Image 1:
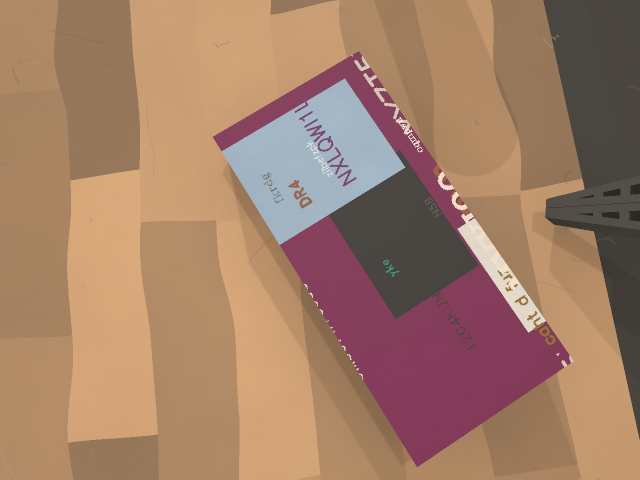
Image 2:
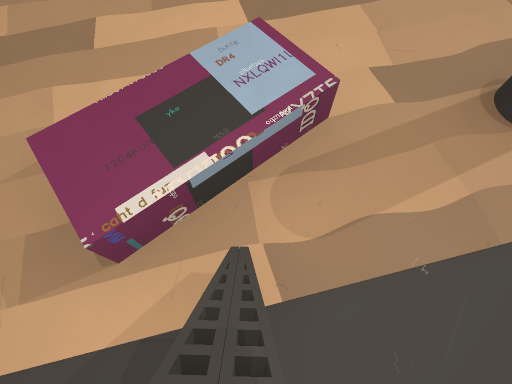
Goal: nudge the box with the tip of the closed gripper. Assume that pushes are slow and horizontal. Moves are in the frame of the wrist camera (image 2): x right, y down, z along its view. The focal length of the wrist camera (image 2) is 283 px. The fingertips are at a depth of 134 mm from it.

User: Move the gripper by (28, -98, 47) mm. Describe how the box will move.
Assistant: It slides, and turns counterclockwise by about 20° (seen from above).
